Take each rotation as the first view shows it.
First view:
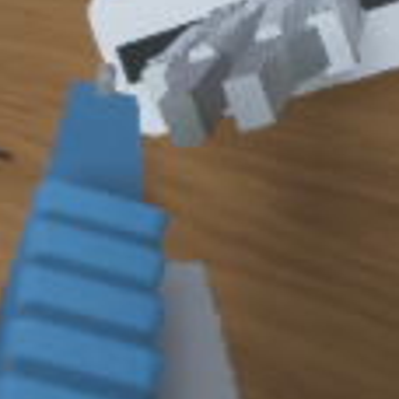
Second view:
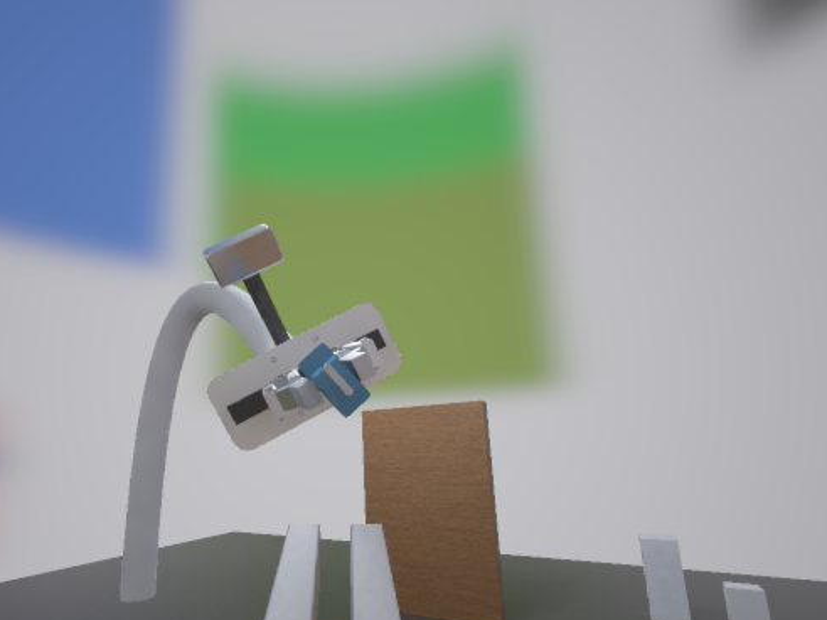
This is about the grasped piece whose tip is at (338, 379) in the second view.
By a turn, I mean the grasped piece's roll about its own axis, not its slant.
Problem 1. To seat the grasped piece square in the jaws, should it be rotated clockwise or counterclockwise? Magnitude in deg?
Counterclockwise, 15°
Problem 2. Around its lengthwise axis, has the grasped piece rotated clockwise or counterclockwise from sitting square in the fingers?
Clockwise
